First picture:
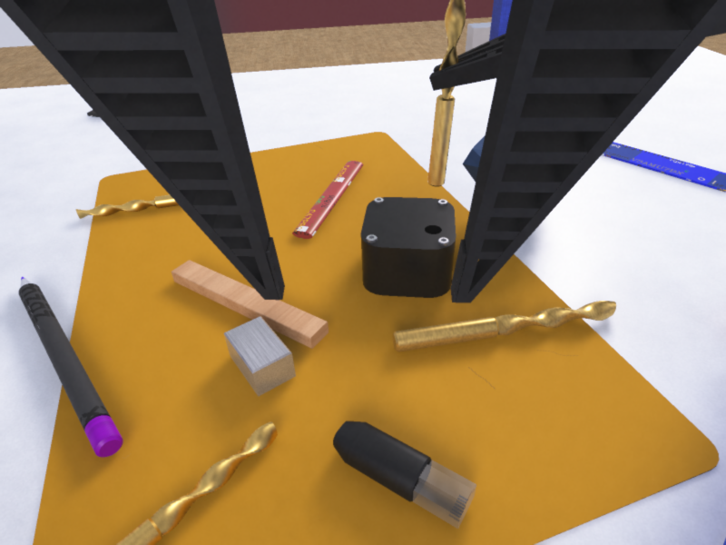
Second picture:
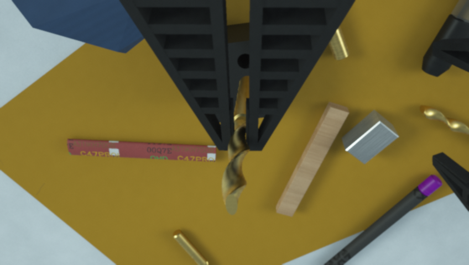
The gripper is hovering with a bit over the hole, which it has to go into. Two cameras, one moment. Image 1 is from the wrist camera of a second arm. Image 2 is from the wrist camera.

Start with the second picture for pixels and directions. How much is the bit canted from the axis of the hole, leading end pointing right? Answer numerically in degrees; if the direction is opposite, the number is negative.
2
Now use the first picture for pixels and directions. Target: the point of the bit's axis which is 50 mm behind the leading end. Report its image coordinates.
(450, 56)
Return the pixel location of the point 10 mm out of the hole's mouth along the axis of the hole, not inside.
(434, 210)
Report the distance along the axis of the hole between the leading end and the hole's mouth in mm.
23.7 mm
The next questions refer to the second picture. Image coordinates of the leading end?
(247, 82)
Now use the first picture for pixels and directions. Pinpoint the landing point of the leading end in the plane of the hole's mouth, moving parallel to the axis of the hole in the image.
(432, 231)
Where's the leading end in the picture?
(435, 183)
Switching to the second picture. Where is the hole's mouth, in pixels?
(245, 61)
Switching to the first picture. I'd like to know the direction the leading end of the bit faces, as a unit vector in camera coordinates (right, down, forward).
[-0.02, 0.81, 0.58]
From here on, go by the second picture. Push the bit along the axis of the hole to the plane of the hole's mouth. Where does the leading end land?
(248, 61)
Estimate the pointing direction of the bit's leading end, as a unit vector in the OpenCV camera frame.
[0.08, -0.49, 0.87]
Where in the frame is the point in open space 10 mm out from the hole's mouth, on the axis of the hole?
(244, 69)
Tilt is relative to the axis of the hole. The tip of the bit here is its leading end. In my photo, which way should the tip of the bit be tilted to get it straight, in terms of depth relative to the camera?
Toward the camera
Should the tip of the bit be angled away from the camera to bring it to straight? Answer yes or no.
no
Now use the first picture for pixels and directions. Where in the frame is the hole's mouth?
(433, 229)
